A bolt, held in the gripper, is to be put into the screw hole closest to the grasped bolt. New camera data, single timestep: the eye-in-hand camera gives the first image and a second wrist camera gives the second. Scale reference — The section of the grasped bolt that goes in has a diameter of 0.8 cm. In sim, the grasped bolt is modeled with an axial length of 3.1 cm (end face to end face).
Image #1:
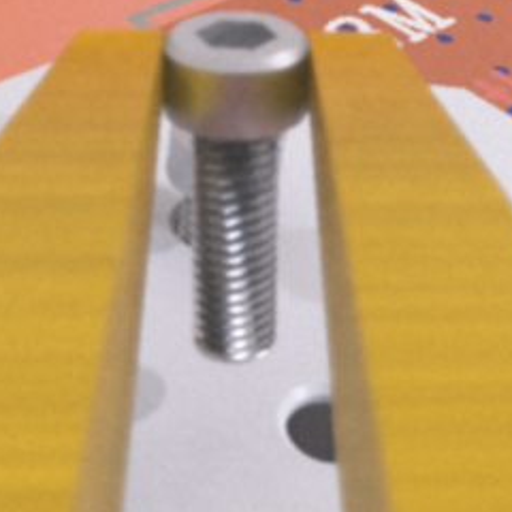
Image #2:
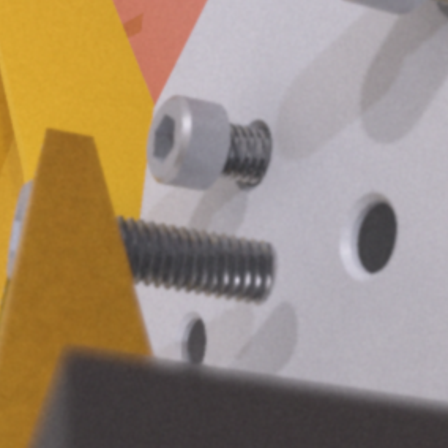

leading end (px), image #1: [234, 340]
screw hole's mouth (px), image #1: [330, 422]
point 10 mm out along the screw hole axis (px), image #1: [348, 347]
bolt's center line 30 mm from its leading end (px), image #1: [236, 43]
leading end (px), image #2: [265, 273]
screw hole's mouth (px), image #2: [367, 236]
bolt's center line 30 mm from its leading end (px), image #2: [22, 232]
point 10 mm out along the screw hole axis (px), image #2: [294, 224]
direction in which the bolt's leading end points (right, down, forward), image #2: [0.97, 0.16, 0.17]
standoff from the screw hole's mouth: 0.7 cm
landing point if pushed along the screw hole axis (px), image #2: [317, 281]
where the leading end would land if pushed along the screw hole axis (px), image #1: [224, 396]
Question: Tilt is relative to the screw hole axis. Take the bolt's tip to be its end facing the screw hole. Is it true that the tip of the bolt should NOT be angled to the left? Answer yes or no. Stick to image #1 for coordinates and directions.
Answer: no
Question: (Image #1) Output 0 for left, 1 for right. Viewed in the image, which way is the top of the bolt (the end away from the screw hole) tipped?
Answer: 0
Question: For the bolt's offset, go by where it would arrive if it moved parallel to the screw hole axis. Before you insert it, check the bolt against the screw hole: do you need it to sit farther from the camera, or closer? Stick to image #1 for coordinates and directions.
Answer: Closer
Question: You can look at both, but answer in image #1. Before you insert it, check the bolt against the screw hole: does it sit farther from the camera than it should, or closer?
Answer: Farther
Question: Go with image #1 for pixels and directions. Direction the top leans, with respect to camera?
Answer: Away from the camera.
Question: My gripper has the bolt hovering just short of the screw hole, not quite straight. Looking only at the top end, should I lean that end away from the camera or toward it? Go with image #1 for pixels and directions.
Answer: Toward the camera.
